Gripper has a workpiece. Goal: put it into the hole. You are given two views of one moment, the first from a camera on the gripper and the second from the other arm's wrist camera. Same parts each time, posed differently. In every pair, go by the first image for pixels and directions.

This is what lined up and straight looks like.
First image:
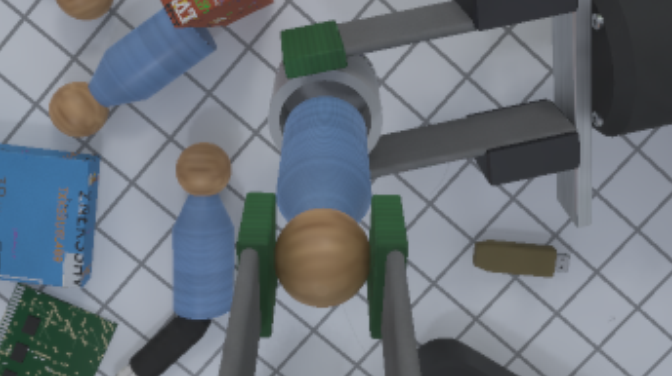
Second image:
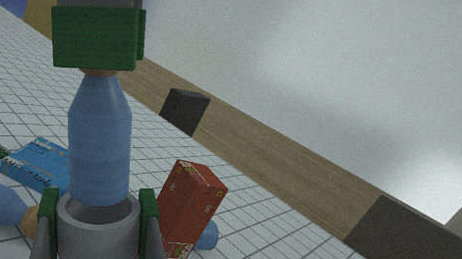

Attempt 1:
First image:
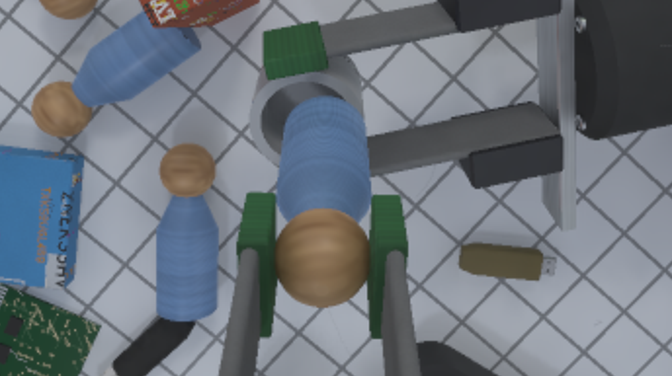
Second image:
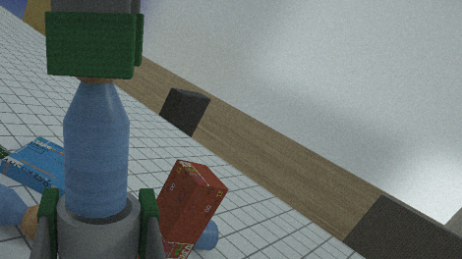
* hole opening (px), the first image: [306, 123]
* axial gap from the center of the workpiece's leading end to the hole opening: 5.0 mm
